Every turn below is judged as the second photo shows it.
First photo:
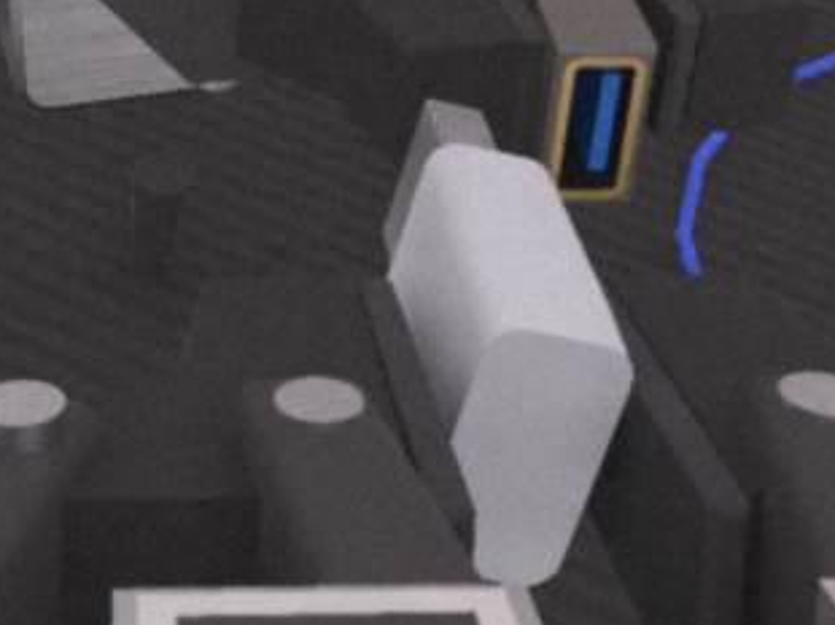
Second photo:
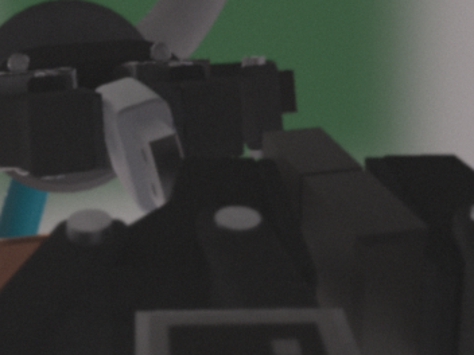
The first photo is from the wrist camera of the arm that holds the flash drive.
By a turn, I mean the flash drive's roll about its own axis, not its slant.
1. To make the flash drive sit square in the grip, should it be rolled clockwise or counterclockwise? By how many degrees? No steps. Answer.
clockwise, 14°
